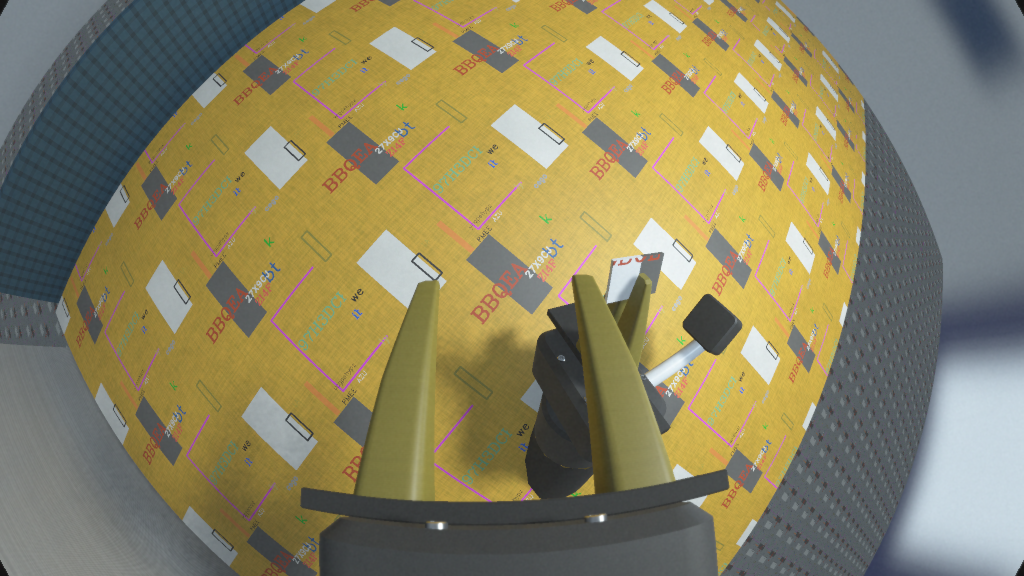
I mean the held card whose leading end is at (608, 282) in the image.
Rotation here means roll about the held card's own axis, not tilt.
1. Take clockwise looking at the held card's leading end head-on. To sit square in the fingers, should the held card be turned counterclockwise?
no
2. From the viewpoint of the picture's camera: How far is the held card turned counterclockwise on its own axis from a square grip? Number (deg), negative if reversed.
8.1
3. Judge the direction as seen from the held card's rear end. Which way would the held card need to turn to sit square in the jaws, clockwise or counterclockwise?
counterclockwise
